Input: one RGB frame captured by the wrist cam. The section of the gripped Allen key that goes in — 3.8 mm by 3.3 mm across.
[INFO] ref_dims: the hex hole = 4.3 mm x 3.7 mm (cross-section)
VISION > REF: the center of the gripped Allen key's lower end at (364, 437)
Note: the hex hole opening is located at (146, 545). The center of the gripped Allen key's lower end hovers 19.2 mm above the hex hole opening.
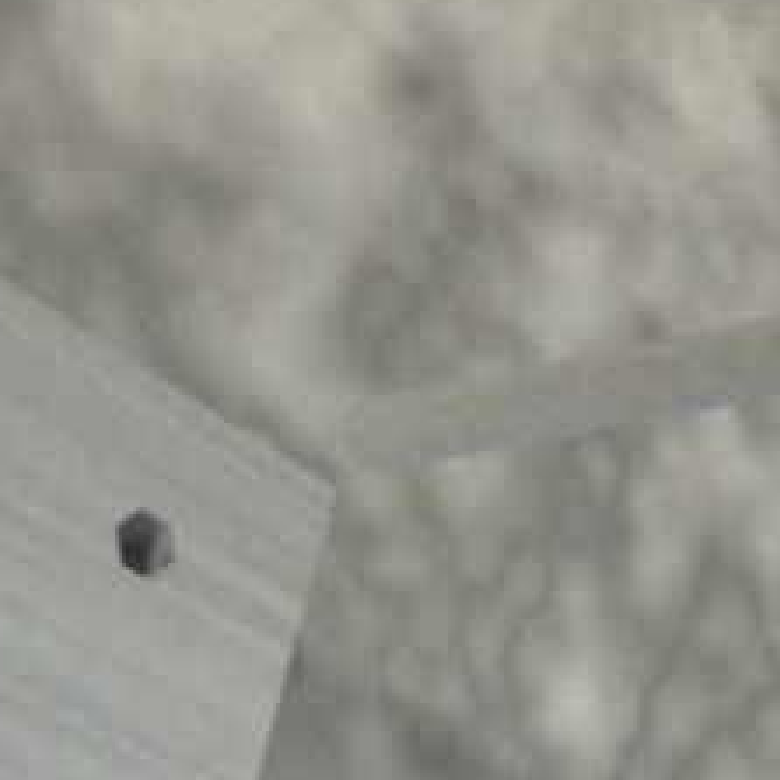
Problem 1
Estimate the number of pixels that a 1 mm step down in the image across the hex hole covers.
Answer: 17.9
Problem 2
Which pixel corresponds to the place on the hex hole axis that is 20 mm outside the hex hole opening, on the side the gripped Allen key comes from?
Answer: (405, 452)
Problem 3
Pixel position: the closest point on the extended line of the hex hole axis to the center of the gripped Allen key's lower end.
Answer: (394, 456)
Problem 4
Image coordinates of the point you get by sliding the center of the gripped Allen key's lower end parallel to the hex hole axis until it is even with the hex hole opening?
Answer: (115, 528)
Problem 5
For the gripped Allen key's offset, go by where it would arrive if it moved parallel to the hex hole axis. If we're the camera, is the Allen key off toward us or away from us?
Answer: toward us
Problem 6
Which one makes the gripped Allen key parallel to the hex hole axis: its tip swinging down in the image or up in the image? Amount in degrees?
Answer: Down, 6.8°
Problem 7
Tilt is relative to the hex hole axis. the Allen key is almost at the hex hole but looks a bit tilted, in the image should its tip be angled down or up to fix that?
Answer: its tip should be angled down.
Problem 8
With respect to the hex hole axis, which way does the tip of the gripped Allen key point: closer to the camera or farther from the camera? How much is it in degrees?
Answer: Closer, 0.6°
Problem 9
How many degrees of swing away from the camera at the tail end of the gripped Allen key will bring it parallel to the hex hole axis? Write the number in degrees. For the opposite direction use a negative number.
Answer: -0.6
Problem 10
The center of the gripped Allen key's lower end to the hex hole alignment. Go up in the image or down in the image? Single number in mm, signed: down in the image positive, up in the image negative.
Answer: 1.4
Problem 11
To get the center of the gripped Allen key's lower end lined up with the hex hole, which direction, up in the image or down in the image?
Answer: Down
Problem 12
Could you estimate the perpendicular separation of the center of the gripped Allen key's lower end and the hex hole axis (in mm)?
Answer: 2.1 mm
